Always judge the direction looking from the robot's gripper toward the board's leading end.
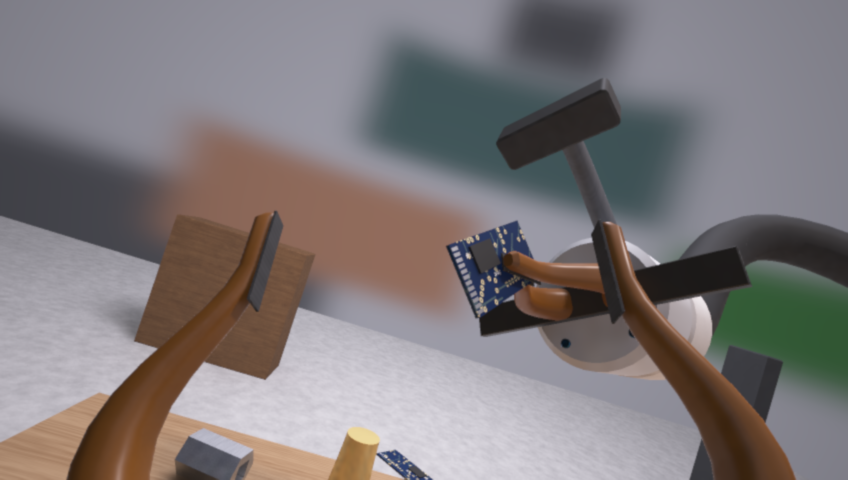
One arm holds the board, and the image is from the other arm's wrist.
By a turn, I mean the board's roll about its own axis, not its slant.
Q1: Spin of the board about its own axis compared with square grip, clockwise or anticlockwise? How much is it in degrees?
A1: clockwise, 2.8°
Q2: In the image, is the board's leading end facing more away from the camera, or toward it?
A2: toward
